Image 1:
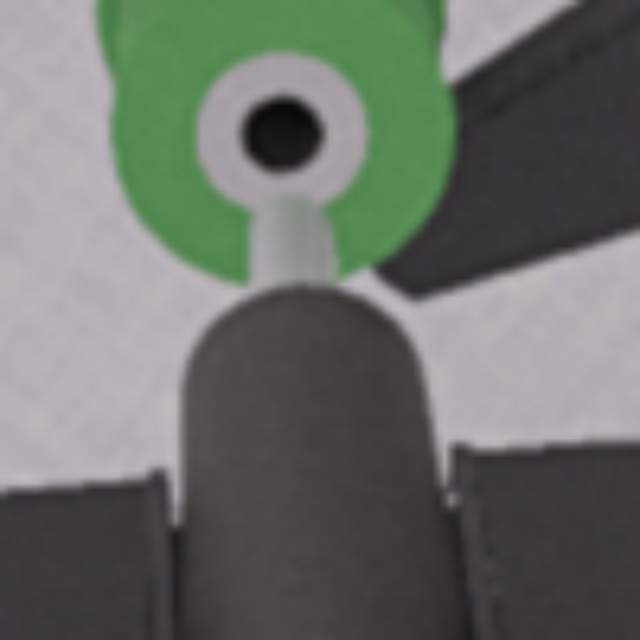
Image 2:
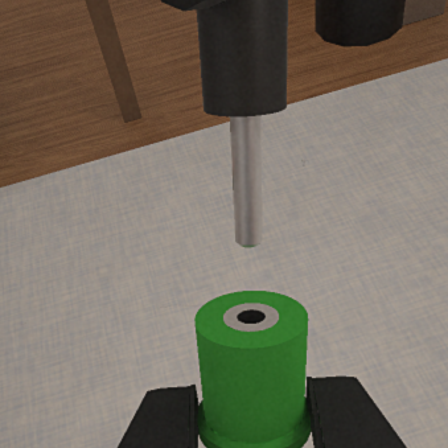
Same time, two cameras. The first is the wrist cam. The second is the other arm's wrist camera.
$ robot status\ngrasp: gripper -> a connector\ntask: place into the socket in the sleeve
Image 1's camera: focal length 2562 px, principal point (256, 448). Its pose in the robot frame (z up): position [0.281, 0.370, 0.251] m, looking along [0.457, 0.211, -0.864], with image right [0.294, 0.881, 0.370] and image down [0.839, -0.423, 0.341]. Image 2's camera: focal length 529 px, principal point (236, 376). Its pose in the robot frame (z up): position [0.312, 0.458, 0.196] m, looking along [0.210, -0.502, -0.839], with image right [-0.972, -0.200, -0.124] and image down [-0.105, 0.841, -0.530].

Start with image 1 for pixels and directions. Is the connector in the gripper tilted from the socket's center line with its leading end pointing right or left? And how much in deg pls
0°
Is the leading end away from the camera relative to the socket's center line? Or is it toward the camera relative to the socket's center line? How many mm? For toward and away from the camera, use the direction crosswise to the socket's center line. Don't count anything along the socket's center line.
0.0 mm
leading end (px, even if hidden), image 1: (289, 227)
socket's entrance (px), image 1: (281, 134)
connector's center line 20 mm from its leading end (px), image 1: (305, 417)
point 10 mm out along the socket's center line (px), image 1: (288, 208)
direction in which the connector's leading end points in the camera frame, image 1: [-0.02, -0.47, 0.88]
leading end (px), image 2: (249, 243)
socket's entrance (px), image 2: (251, 316)
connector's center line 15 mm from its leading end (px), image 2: (245, 133)
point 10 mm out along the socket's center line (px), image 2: (249, 258)
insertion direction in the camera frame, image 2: [0.04, 0.80, 0.60]
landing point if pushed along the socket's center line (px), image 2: (251, 316)
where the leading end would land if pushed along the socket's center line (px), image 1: (281, 134)
